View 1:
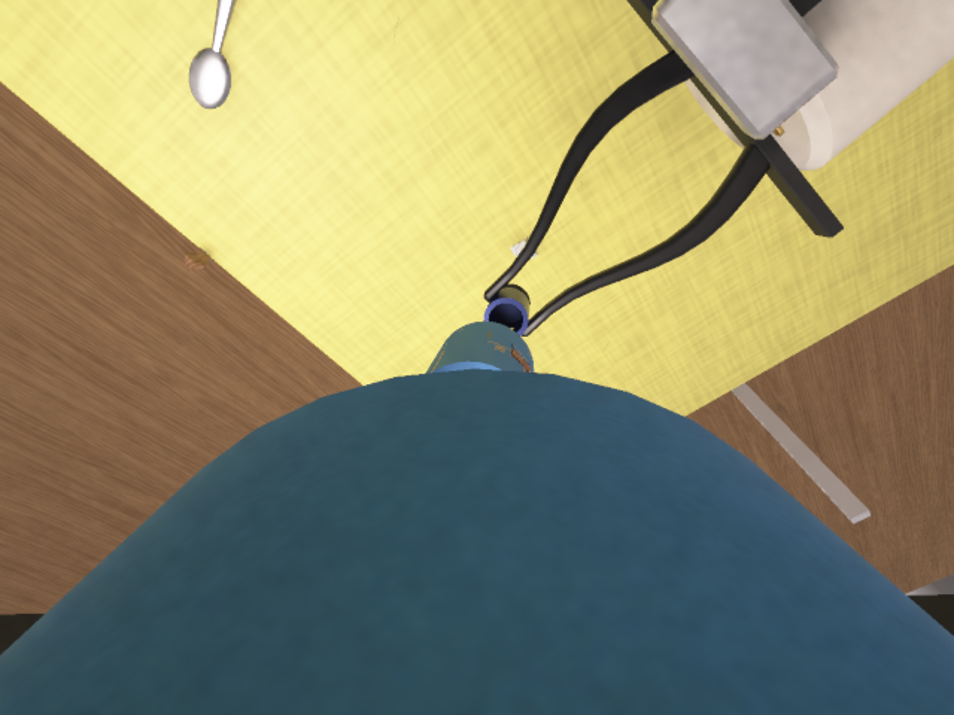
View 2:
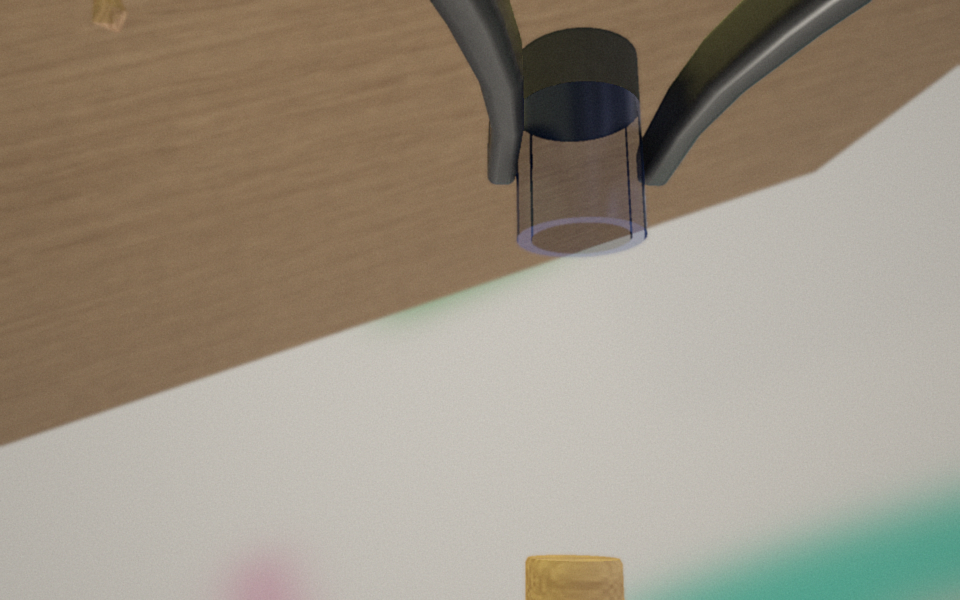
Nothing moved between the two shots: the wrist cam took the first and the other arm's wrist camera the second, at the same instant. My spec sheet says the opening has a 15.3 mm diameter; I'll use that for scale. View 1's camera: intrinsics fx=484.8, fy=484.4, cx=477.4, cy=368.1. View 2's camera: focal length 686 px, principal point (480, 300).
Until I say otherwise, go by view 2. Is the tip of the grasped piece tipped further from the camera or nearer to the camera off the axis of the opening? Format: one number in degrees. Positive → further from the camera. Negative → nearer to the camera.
4
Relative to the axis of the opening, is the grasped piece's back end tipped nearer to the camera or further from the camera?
nearer
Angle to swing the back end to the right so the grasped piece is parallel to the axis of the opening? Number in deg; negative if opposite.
0
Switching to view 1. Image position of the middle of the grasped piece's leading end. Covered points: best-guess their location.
(489, 350)
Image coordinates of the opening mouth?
(505, 319)
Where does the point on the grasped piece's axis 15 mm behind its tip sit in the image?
(486, 364)
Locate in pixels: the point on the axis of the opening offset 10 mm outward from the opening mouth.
(503, 326)
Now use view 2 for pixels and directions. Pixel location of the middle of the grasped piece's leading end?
(573, 557)
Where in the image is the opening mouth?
(581, 239)
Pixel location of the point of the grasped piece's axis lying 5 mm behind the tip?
(574, 597)
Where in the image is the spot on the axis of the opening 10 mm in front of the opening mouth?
(583, 303)
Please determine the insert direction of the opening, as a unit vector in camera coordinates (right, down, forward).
[0.00, -0.97, 0.23]
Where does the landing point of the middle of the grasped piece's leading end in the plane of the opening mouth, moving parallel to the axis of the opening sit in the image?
(564, 239)
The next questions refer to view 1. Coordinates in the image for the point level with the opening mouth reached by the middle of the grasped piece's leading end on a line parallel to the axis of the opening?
(501, 316)
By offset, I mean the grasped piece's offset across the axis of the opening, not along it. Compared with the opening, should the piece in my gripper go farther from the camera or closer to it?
It should go farther from the camera.
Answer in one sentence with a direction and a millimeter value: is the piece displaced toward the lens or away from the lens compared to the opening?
It is displaced 0.9 mm toward the lens.
